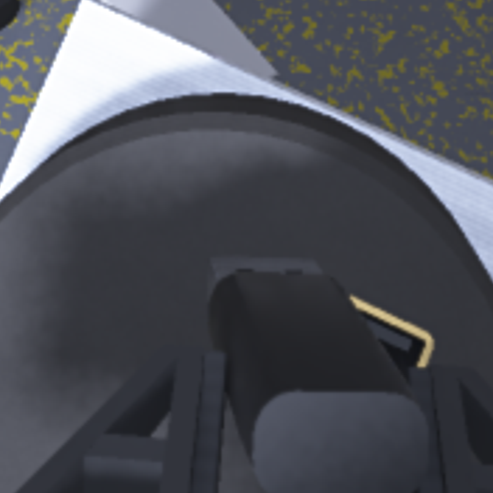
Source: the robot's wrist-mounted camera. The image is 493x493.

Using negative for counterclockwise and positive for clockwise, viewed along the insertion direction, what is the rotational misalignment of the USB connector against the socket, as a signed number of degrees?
-21°
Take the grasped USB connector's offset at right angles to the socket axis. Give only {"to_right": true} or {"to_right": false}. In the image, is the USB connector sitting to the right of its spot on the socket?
{"to_right": false}
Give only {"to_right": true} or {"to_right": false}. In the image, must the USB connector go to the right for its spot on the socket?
{"to_right": true}
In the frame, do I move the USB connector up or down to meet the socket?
down
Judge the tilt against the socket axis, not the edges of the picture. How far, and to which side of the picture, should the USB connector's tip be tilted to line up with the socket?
10° to the right
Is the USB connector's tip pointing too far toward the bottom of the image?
No
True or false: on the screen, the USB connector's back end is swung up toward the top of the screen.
False
